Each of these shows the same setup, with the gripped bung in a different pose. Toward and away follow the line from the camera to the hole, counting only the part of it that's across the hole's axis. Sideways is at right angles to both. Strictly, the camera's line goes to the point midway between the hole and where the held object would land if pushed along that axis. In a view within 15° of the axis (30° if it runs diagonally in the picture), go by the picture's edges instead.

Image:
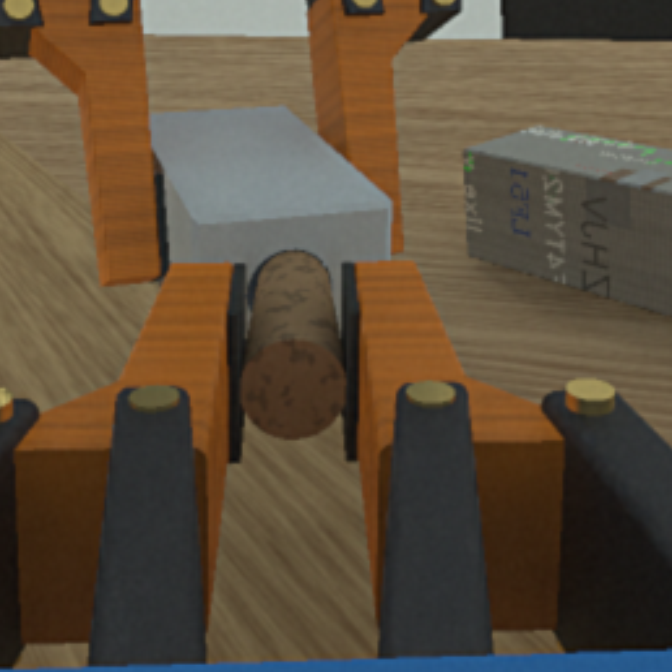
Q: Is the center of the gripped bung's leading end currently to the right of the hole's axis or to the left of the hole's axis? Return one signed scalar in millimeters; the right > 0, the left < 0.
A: 0
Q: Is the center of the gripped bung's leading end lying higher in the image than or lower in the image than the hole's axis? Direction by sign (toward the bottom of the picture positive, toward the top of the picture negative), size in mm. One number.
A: -2
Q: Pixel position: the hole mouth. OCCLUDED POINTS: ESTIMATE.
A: (289, 291)
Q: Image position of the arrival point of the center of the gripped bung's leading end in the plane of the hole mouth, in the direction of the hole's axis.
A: (290, 280)
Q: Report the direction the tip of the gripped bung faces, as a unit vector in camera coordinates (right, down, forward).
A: [-0.06, -0.16, 0.98]
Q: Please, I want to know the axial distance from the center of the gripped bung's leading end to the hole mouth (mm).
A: 2 mm

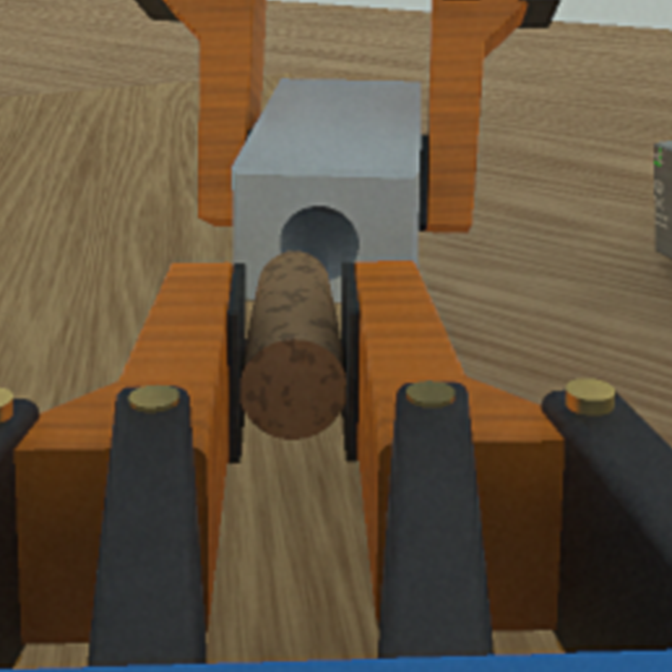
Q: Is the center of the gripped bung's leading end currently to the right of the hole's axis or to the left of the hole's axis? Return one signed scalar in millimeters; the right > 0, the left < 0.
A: -2
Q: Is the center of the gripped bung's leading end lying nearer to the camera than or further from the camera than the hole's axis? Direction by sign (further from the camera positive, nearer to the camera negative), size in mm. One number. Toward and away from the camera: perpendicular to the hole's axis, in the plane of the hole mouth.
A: 0
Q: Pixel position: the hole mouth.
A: (319, 244)
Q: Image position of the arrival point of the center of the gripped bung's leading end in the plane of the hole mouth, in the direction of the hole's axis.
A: (307, 237)
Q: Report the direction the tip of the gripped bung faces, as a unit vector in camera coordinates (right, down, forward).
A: [-0.06, -0.16, 0.98]
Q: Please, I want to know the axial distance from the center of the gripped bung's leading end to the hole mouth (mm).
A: 20 mm

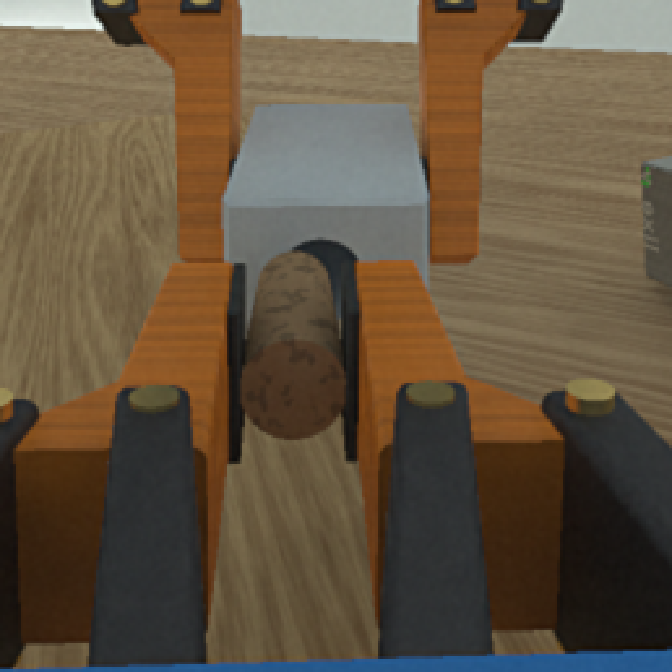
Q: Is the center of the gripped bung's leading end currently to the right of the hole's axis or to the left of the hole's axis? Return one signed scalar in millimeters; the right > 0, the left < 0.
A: -4
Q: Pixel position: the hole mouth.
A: (320, 281)
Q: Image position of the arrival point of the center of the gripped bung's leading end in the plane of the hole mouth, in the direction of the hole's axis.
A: (294, 280)
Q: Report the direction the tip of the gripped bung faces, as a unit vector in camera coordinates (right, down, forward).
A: [-0.06, -0.16, 0.98]
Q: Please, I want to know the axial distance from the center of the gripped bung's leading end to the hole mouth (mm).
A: 2 mm

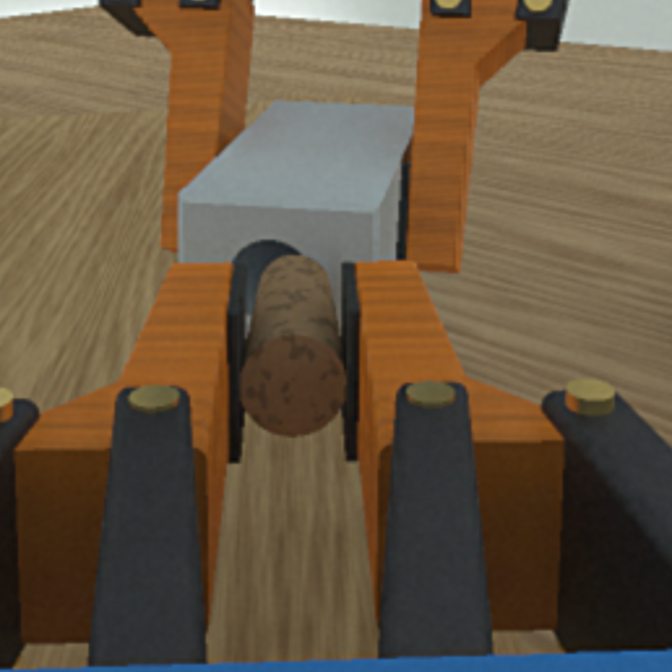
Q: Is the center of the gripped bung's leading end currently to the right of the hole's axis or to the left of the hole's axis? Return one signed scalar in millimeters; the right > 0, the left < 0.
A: 4
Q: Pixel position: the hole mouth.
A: (270, 281)
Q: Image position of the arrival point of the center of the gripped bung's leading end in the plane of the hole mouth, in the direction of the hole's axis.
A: (297, 284)
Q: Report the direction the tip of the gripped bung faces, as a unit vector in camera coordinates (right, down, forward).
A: [-0.06, -0.13, 0.99]
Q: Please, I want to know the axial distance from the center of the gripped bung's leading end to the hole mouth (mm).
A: 2 mm

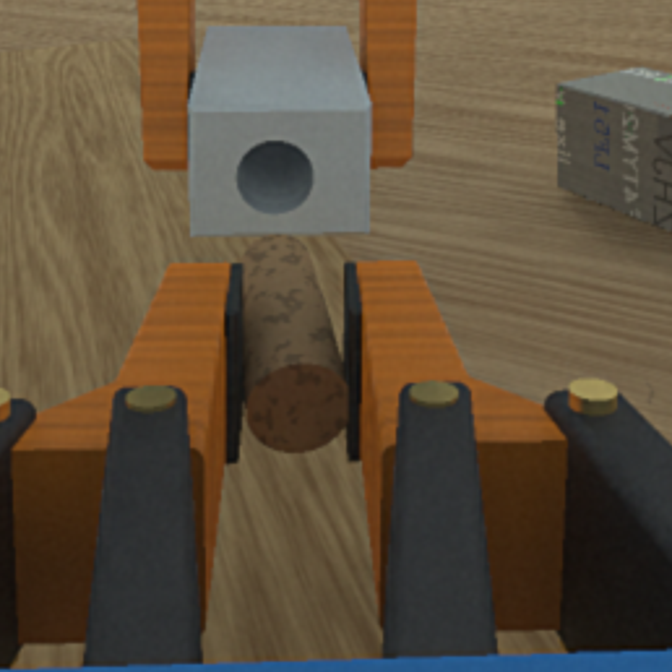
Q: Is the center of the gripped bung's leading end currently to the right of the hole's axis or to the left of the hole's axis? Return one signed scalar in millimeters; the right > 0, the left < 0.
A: 0
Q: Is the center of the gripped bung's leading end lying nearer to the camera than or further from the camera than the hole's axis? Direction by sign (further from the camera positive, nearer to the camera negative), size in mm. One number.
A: 4
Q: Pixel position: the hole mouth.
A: (275, 177)
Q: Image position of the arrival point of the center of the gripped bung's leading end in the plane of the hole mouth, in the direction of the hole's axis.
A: (274, 201)
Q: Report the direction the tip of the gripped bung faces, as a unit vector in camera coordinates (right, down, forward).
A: [-0.16, -0.33, 0.93]
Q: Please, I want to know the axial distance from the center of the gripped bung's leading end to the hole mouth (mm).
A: 28 mm
